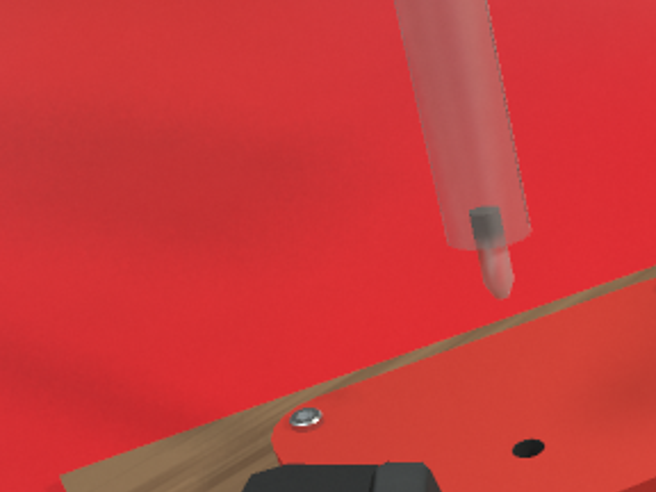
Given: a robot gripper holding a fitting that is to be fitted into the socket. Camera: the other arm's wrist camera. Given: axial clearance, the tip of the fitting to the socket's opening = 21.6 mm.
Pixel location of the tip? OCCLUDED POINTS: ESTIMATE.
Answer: [502, 296]

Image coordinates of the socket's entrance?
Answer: [528, 448]

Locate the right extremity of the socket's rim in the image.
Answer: [544, 445]

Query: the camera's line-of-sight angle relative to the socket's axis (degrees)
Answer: 57°

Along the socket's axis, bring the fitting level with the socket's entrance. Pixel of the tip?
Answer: [538, 447]

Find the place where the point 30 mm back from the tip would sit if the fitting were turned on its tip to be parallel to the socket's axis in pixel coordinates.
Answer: [441, 45]

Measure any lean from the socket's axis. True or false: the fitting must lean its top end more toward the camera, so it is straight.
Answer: True

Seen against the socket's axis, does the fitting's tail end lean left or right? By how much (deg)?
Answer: Right, 2°

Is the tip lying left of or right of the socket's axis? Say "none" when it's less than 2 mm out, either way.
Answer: none

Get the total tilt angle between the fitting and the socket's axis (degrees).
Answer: 10°
